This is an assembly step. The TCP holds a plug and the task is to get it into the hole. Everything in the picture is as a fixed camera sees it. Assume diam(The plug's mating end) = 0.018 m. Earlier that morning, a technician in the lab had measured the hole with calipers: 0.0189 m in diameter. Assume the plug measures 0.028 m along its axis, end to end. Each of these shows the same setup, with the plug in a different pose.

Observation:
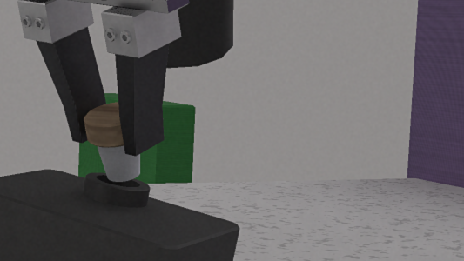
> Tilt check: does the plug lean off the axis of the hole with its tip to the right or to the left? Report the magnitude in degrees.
right, 19°
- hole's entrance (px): (118, 181)

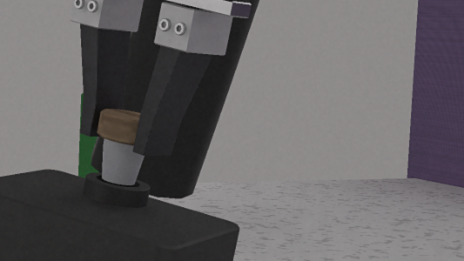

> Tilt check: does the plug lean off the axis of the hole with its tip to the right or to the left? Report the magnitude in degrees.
0°
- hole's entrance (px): (118, 181)

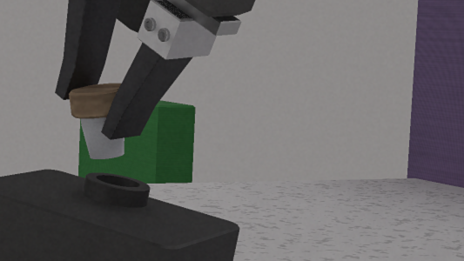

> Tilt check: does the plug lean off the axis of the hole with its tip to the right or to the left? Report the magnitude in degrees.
right, 17°
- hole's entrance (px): (118, 181)

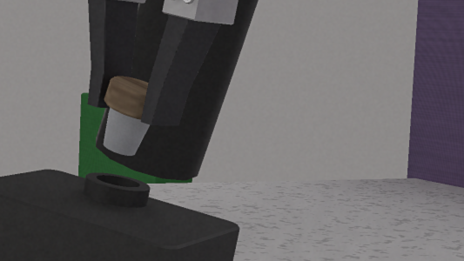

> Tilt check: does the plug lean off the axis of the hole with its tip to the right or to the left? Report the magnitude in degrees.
left, 7°
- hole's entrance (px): (118, 181)

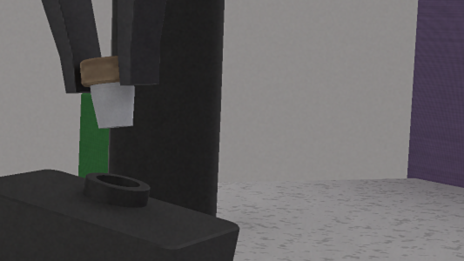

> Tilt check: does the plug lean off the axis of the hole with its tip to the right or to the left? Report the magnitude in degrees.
right, 16°
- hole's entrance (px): (118, 181)

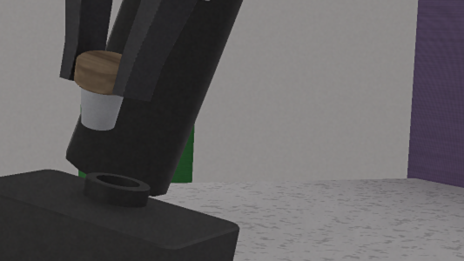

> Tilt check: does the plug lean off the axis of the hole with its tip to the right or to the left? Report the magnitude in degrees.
right, 2°
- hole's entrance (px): (118, 181)

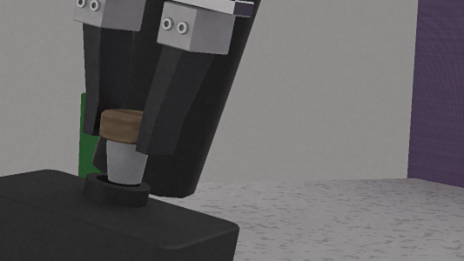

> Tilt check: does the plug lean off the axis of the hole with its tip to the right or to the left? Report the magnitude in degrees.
right, 5°
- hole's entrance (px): (118, 181)
